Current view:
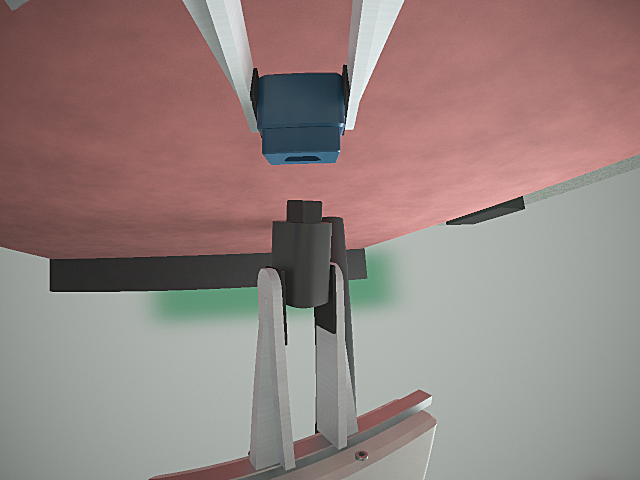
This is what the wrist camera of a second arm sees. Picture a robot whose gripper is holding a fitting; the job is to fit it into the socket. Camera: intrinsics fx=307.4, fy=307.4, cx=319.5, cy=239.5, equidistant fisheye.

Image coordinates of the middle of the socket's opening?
(302, 158)
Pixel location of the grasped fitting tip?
(302, 200)
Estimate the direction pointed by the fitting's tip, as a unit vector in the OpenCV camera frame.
[0.04, -0.99, -0.10]
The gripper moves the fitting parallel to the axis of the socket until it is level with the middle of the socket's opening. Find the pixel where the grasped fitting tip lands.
(301, 157)
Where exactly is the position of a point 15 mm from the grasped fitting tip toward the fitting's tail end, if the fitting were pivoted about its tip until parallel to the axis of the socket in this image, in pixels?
(304, 252)
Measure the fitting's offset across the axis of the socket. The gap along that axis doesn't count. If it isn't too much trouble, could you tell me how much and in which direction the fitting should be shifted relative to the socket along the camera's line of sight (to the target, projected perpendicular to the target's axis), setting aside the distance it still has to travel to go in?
2 mm away from the camera
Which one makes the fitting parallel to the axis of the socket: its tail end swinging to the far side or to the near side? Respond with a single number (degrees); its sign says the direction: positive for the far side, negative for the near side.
-2.0
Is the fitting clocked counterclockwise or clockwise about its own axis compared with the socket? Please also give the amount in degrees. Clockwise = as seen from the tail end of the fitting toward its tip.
43.1° counterclockwise
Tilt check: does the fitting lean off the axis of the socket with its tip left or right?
Right
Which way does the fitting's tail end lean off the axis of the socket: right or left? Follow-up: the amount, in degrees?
3.7° left
